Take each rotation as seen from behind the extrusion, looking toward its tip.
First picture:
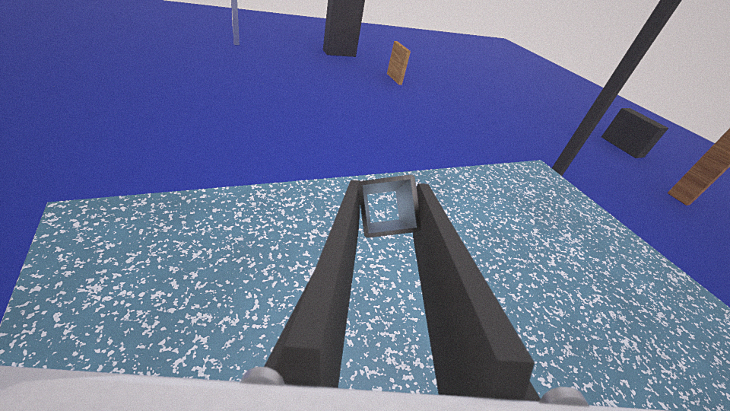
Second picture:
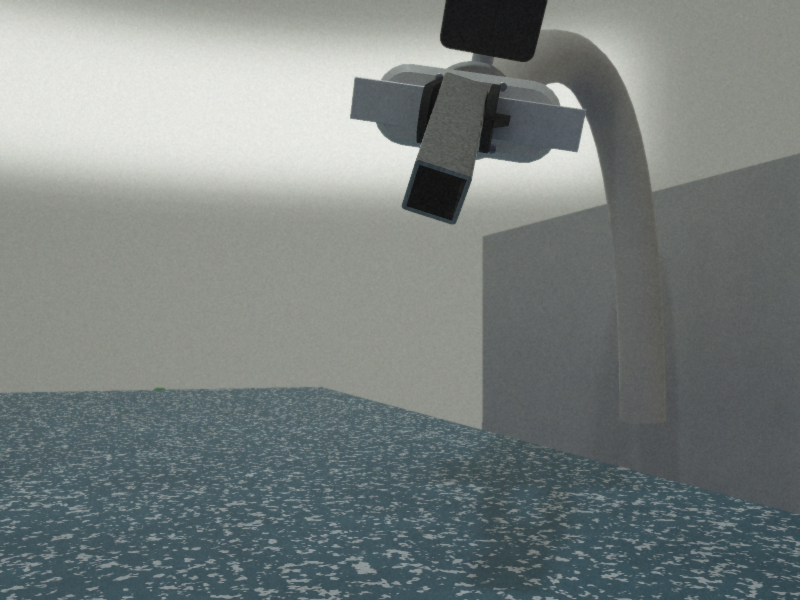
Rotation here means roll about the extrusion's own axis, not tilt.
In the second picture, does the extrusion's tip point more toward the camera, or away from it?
Toward
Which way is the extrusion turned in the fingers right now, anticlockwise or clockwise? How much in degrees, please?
10° anticlockwise
